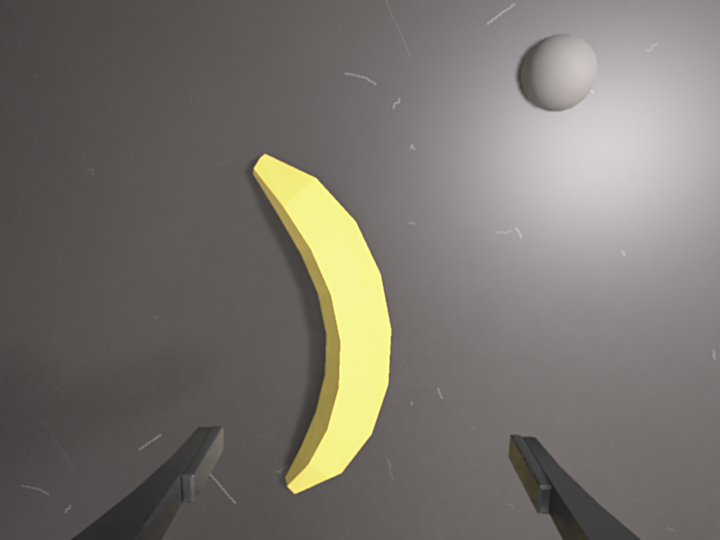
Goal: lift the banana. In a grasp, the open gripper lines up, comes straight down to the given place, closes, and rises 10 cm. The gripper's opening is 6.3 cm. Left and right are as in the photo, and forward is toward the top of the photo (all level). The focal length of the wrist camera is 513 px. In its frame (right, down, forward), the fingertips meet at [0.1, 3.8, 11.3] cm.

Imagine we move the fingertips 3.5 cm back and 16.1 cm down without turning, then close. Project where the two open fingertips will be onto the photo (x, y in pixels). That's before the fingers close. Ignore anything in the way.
[309, 353] and [425, 356]

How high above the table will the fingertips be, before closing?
1.0 cm

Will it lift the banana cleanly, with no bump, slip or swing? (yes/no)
yes
